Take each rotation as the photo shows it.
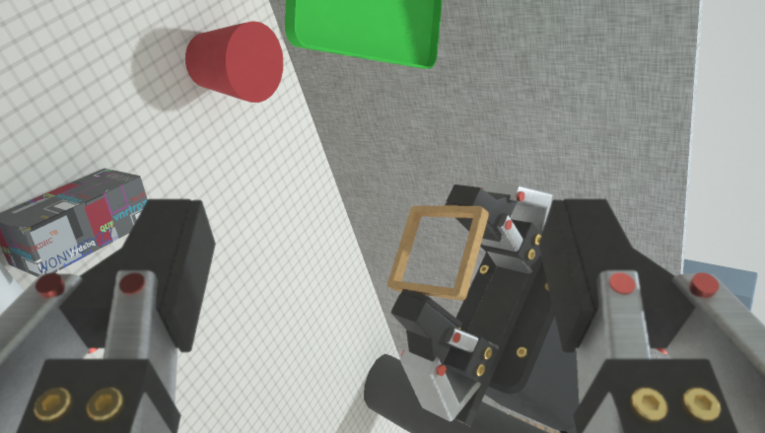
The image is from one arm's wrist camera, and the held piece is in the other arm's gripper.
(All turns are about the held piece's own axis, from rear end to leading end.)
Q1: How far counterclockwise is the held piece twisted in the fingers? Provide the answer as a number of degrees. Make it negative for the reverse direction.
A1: 7
